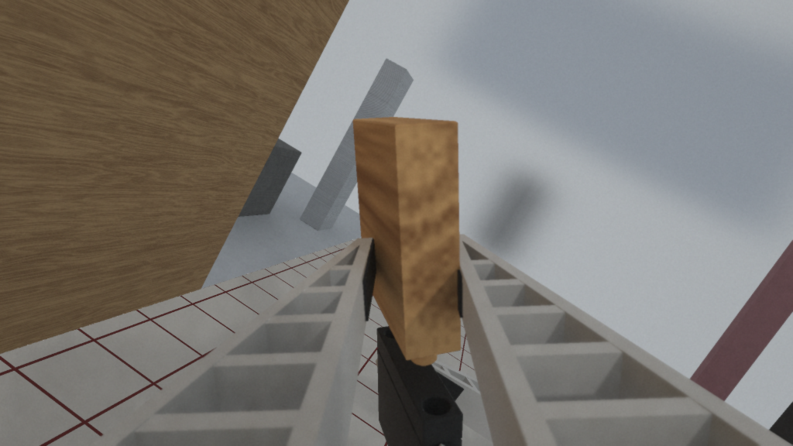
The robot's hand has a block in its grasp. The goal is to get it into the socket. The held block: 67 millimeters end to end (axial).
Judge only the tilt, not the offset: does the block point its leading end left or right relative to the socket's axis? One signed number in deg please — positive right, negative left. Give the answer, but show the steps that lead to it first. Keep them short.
Leading end at [404, 326]
50 mm back along its center line: [397, 176]
If it were straight, that would be at [404, 176]
The difference has a component of 7.0 px left
At about 3.32 px/mm, that's 7.0 / 3.32 = 2.1 mm
Its back end leans asin(2.1 / 50) = 2° that way, so its leading end points right
Answer: 2
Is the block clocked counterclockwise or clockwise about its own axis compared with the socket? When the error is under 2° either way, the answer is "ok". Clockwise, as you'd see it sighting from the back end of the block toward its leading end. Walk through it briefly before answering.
Across its leading end, its midline runs from [394, 328] to [415, 325]
Matched to the socket, that would run from [394, 328] to [415, 324]
So it's rolled about 1° clockwise
Answer: ok
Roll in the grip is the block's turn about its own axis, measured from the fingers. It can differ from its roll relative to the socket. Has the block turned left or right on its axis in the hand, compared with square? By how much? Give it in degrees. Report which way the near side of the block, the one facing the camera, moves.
right, 15°
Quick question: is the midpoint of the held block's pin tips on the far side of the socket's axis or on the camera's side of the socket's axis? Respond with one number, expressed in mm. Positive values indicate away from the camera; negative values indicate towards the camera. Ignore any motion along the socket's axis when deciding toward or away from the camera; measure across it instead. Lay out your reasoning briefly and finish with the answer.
Leading end at [404, 326], socket at [413, 363]
Gap along the axis ≈ 8.7 mm
Pushed straight in, it lands at [404, 350]
Its miss has a component of 13.6 px away from the camera
Scale that way ≈ 1.68 px/mm
Offset = 13.6 / 1.68 = 8.1 mm
Answer: 8.1
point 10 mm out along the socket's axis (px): [413, 335]
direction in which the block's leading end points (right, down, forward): [0.05, 0.96, 0.26]
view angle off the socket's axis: 57°
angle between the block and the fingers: 90°
